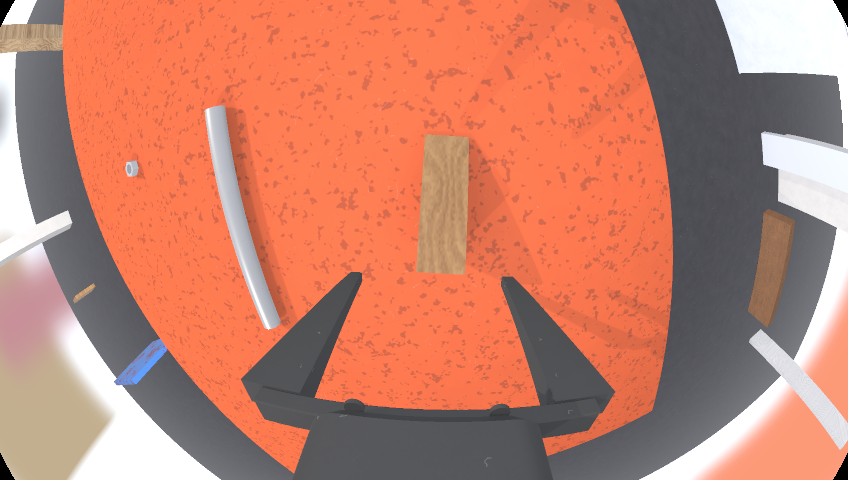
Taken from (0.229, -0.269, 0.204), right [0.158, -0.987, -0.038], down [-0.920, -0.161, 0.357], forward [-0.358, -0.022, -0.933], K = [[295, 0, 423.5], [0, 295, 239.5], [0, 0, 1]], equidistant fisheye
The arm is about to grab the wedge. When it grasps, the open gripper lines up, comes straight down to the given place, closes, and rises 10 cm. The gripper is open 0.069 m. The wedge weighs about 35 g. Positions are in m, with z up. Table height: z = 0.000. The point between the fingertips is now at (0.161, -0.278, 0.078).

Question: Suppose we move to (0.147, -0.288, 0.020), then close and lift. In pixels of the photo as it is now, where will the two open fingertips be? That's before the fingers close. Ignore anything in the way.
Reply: (393, 257) and (492, 260)

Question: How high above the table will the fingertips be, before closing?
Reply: 0.020 m

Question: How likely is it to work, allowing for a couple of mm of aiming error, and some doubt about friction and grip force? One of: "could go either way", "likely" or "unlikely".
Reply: could go either way
